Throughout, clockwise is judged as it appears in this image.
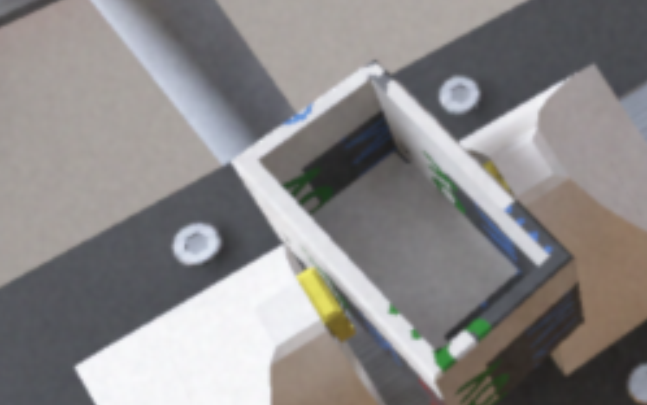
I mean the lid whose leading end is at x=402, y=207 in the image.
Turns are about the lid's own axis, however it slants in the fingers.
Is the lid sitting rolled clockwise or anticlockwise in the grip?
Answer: anticlockwise
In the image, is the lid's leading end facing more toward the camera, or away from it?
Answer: toward
